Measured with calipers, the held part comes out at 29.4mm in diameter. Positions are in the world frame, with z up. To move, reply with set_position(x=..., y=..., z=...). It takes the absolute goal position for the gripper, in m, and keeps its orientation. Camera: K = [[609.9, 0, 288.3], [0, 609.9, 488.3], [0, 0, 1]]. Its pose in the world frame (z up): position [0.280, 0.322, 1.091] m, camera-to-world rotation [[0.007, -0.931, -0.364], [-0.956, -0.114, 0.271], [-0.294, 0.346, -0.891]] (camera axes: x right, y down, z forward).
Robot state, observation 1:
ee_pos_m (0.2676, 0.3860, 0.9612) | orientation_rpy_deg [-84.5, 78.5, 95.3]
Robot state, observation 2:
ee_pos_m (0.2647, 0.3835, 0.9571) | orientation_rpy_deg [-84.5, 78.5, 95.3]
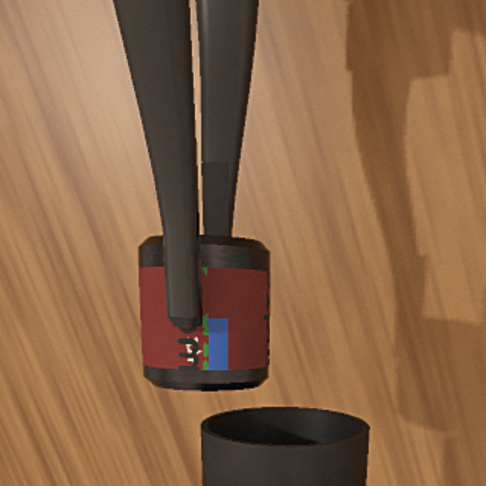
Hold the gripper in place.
set_position(x=0.2647, y=0.3835, z=0.9571)

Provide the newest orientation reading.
[-84.5, 78.5, 95.3]

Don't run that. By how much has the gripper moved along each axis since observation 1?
(-0.0029, -0.0025, -0.0041)
